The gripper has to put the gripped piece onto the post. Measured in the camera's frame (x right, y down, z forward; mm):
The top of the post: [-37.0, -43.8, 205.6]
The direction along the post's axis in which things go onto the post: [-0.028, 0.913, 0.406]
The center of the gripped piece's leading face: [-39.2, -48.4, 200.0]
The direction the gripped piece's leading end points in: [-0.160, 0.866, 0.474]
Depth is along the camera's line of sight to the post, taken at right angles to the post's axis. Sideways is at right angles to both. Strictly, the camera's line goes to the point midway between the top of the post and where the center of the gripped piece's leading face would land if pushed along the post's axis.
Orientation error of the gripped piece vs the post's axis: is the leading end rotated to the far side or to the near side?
Far side
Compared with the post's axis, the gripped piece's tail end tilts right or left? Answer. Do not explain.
Right
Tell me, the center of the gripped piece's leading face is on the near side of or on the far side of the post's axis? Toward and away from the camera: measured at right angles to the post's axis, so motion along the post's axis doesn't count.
Near side
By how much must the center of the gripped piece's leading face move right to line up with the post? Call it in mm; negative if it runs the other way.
2.8
